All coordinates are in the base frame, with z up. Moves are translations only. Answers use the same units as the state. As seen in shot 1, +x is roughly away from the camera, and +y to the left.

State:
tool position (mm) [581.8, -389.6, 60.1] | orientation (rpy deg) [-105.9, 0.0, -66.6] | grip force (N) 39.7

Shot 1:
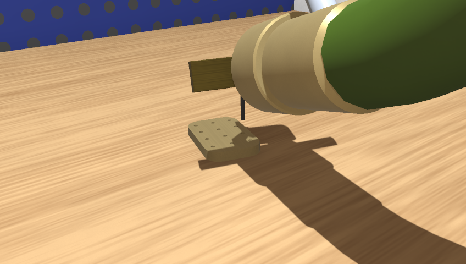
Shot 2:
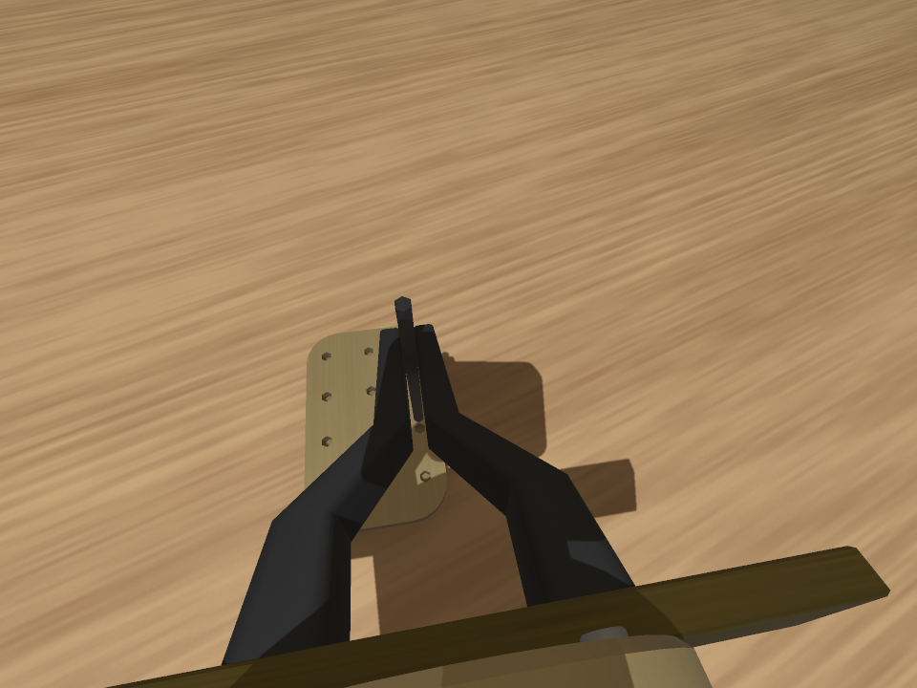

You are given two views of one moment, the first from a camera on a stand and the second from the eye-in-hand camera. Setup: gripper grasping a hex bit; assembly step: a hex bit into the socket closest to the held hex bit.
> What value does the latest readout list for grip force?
39.7 N
